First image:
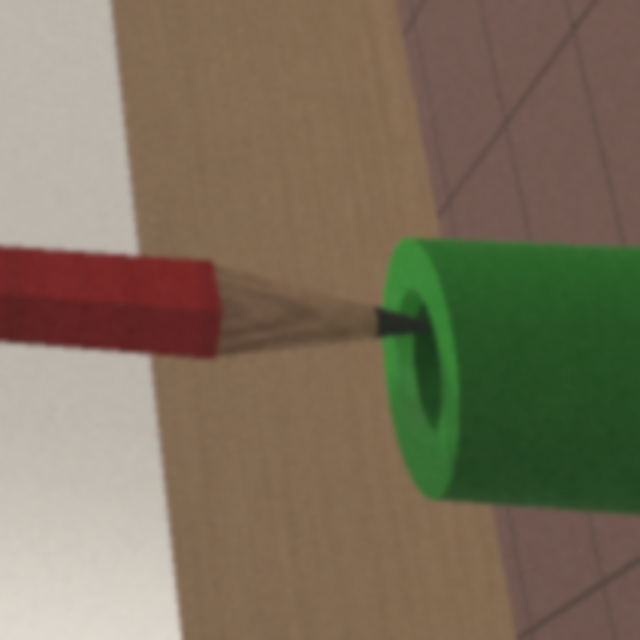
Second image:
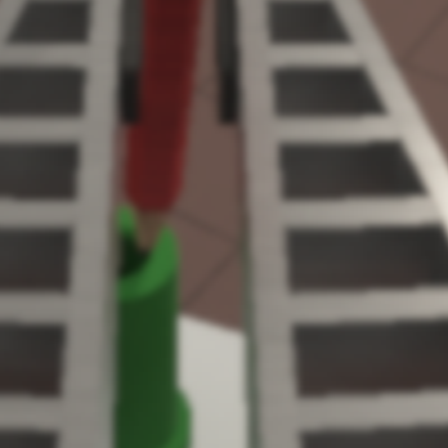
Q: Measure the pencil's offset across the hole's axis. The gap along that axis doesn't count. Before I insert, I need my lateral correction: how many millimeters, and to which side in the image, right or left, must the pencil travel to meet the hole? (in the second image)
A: 4.1 mm, left
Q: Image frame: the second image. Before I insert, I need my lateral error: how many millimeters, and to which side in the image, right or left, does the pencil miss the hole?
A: 4.1 mm, right
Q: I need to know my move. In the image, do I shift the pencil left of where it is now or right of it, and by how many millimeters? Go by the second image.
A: Left of it, 4.1 mm
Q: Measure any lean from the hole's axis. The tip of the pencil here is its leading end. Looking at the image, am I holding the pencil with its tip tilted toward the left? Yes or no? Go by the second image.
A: Yes
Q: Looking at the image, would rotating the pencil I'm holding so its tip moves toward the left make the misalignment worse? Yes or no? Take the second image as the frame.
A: Yes
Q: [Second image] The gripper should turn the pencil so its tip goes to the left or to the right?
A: So the tip goes to the right.
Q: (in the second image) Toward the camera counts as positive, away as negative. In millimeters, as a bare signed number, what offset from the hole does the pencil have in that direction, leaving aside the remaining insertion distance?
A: 1.5
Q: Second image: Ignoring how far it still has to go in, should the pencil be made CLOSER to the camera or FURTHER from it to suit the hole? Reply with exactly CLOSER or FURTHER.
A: FURTHER
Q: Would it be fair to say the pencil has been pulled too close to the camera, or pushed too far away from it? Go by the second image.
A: pulled
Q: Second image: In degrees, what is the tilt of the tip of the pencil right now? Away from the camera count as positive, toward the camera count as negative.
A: +4°
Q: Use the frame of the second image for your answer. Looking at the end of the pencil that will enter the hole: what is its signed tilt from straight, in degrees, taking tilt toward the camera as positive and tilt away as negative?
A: -4°
